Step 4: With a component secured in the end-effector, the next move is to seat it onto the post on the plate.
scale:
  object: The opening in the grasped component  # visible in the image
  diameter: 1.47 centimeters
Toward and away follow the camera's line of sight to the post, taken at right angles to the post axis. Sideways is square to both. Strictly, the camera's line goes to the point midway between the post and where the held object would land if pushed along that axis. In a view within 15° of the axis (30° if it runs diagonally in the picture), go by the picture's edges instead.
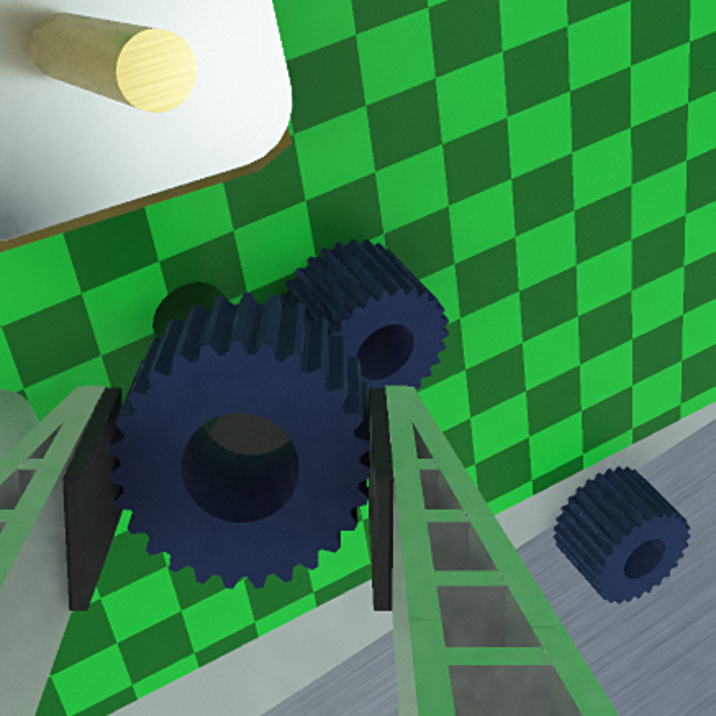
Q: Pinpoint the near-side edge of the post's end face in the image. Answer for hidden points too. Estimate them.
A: [122, 49]
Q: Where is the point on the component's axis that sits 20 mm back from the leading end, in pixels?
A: [241, 462]
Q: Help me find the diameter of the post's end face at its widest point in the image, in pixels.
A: 84 px
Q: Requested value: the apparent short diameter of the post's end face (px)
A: 80 px
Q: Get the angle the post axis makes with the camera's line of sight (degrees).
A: 18°
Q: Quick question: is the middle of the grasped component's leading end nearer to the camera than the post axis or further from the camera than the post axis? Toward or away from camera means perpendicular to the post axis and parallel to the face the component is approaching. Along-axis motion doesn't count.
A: further
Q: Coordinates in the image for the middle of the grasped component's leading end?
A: [251, 405]
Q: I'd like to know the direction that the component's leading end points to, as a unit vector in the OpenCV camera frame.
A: [0.00, -0.23, 0.97]
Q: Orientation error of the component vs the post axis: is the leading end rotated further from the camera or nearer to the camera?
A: further
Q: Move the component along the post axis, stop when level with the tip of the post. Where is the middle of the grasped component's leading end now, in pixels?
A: [219, 379]
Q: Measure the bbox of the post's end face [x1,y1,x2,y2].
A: [116, 29, 197, 112]
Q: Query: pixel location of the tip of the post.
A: [157, 71]
